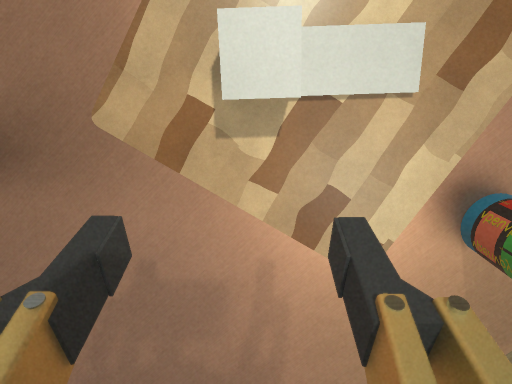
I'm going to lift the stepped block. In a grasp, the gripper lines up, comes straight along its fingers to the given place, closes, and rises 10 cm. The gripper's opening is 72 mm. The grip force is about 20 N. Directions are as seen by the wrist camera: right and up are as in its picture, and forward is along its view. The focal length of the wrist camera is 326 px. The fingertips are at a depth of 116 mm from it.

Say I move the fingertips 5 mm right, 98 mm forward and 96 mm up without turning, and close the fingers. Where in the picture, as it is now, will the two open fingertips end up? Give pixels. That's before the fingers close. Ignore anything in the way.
[194, 69] and [304, 69]

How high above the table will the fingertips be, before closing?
51 mm

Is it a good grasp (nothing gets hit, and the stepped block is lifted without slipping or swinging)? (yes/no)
yes
